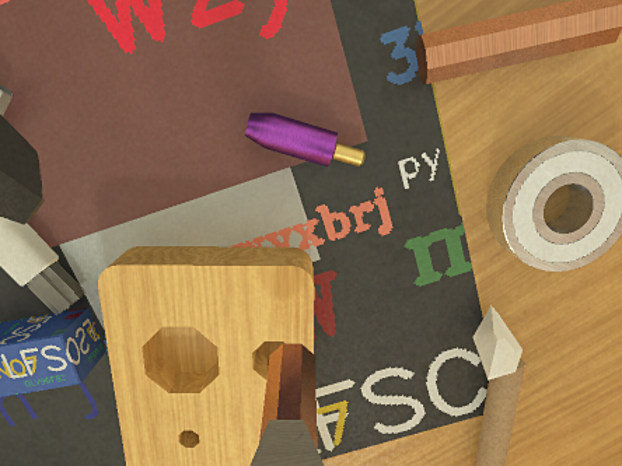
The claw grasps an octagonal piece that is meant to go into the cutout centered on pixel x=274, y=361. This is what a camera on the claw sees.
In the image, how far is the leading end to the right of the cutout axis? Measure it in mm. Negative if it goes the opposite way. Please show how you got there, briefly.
Leading end at (292, 363), cutout at (274, 361)
Gap along the axis ≈ 21.5 mm
Pushed straight in, it lands at (293, 335)
Its miss has a component of 17.2 px to the right
Scale that way ≈ 2.86 px/mm
Offset = 17.2 / 2.86 = 6.0 mm
=> 6.0
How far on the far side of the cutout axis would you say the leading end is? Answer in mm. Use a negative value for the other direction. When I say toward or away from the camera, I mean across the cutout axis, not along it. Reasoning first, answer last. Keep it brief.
Leading end at (292, 363), cutout at (274, 361)
Gap along the axis ≈ 21.5 mm
Pushed straight in, it lands at (293, 335)
Its miss has a component of 26.9 px nearer to the camera
Scale that way ≈ 2.58 px/mm
Offset = 26.9 / 2.58 = 10.4 mm
=> -10.4
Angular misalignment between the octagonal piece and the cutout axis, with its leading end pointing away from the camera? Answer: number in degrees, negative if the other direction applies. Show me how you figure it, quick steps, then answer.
If it were straight, the octagonal piece would be seen about 27° from end-on
It's seen about 31° from end-on
Its tail end leans 31 - 27 = 4° further from the camera, so its leading end points nearer to the camera
=> -4
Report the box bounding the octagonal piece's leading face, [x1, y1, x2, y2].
[269, 343, 315, 382]
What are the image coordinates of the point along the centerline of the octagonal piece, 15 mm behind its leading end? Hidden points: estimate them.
(291, 390)
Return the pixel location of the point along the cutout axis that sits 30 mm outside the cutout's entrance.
(269, 405)
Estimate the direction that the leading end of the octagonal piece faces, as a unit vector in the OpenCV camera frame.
[-0.02, -0.47, 0.88]
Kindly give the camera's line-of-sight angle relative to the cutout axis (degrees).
27
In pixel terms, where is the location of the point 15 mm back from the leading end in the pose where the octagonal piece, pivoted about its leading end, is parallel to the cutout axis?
(291, 387)
